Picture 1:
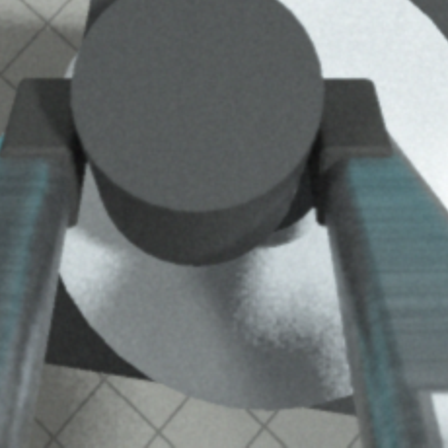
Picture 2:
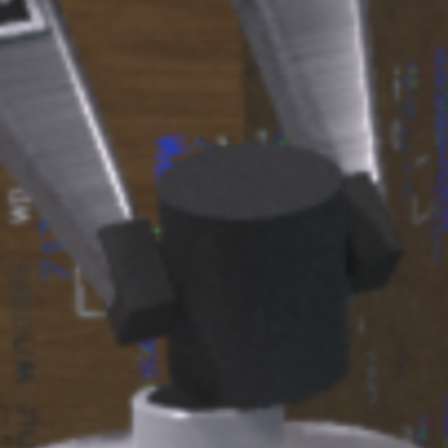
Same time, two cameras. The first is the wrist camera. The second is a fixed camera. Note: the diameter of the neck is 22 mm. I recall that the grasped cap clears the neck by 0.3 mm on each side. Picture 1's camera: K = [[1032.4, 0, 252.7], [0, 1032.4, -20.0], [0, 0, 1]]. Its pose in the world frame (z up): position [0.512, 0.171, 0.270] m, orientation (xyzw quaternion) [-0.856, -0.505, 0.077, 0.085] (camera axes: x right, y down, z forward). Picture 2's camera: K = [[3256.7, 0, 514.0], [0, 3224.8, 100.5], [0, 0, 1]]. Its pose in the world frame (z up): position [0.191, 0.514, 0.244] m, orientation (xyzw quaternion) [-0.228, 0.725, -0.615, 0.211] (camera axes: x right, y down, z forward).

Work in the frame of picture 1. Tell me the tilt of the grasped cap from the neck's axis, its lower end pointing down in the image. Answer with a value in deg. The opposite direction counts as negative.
+13

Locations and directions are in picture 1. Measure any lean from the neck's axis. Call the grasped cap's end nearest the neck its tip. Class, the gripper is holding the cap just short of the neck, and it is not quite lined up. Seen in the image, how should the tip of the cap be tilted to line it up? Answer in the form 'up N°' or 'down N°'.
up 13°

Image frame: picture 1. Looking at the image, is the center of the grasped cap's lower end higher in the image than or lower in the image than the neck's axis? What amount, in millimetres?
0.1 mm lower

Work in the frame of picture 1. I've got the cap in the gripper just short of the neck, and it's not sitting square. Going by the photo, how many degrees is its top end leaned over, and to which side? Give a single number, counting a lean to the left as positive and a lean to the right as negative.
-5°

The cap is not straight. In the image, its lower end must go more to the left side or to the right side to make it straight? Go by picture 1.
right
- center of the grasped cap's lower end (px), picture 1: [197, 163]
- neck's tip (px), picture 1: [261, 164]
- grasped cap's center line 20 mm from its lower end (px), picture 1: [198, 116]
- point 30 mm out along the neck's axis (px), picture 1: [250, 150]
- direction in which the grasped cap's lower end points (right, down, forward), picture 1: [-0.05, 0.43, 0.90]
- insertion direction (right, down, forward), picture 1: [0.05, 0.22, 0.97]
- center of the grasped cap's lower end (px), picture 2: [259, 366]
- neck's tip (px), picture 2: [207, 395]
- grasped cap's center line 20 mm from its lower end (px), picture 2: [253, 244]
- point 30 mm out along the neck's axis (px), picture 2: [199, 194]
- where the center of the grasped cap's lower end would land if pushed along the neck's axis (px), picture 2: [260, 387]
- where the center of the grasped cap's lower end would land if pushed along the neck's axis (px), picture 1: [200, 164]

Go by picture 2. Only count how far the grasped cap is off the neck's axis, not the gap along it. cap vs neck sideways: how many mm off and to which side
7.8 mm, right

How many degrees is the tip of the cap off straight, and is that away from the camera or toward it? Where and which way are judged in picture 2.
14°, away from the camera

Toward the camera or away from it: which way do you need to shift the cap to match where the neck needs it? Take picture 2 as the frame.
Toward

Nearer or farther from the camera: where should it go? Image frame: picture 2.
nearer
